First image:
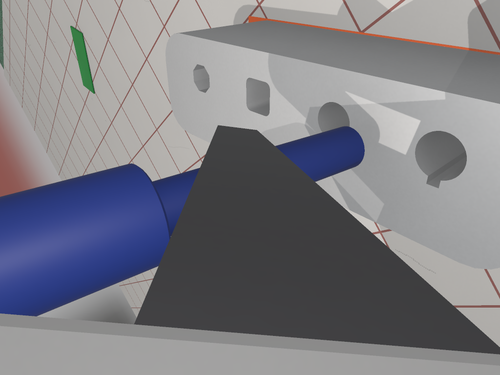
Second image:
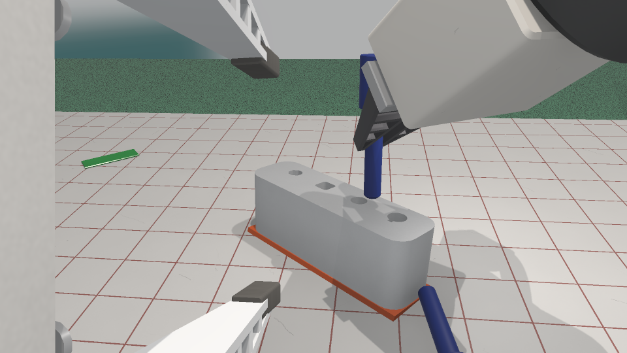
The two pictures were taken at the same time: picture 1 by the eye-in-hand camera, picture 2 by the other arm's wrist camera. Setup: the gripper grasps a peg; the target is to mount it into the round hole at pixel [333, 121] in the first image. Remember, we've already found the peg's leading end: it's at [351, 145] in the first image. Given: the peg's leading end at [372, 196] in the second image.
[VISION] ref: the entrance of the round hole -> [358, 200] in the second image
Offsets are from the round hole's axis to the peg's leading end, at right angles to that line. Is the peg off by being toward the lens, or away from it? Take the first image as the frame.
Toward the lens, 8 mm.
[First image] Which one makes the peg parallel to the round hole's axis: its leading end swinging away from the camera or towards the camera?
Away
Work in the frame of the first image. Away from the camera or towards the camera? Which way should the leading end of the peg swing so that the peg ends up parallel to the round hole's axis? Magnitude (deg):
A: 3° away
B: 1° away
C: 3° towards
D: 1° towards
A
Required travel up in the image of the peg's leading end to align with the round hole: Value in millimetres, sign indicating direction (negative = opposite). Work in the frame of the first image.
7
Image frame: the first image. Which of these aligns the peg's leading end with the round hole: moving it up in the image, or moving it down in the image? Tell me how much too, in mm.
7 mm up
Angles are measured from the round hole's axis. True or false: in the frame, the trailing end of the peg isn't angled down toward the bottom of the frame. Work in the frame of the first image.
True
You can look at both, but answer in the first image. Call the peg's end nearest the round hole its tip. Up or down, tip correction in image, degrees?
Up 5°
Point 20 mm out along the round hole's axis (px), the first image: [280, 142]
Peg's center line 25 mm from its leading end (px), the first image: [271, 172]
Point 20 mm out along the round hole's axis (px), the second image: [361, 170]
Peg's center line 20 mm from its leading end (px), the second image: [373, 164]
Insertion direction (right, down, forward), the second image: [-0.03, 0.92, 0.39]
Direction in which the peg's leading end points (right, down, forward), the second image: [0.01, 0.95, 0.31]
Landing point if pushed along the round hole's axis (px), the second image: [371, 207]
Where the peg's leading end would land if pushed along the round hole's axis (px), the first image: [367, 138]
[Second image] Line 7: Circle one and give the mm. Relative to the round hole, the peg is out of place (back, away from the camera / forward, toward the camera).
Forward, toward the camera, 8 mm
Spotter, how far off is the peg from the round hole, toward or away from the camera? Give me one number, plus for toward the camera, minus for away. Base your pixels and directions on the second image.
+8 mm
